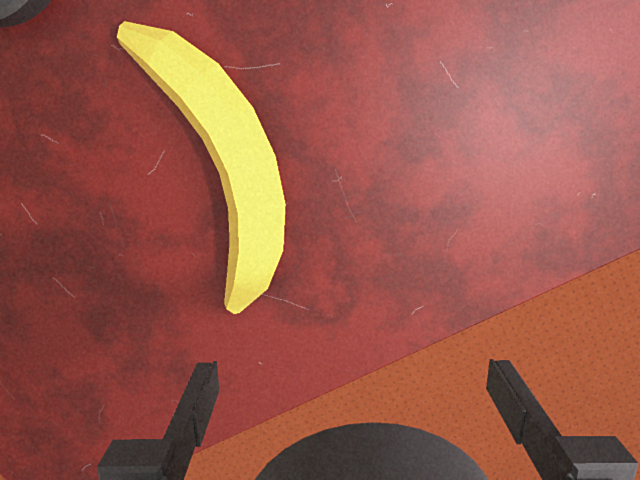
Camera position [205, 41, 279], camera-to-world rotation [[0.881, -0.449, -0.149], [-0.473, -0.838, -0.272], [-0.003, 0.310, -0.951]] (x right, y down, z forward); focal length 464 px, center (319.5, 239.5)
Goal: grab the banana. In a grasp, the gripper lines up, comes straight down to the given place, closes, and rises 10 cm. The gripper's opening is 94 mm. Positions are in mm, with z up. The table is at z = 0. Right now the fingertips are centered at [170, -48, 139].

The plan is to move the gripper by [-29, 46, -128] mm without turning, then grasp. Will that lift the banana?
Yes
